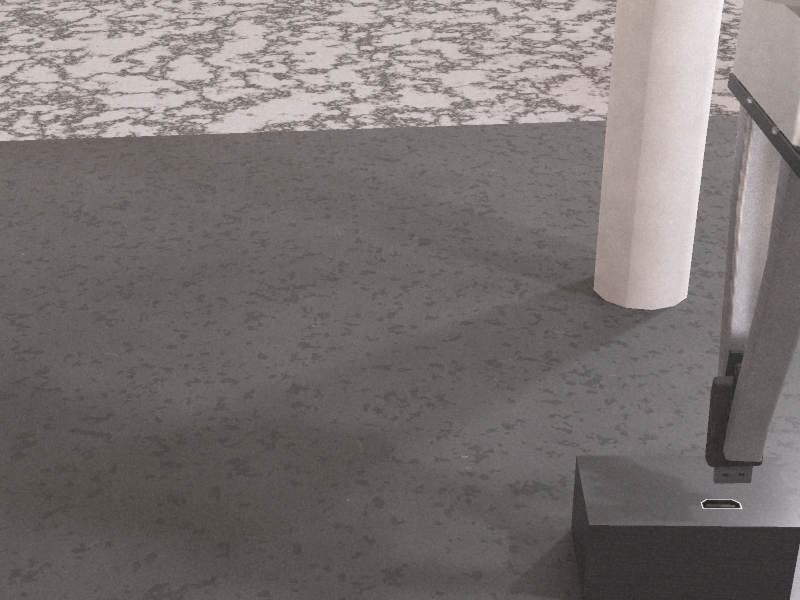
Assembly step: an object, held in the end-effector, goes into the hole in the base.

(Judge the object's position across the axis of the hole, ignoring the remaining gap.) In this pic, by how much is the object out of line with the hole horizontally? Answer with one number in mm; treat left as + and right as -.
-3 mm
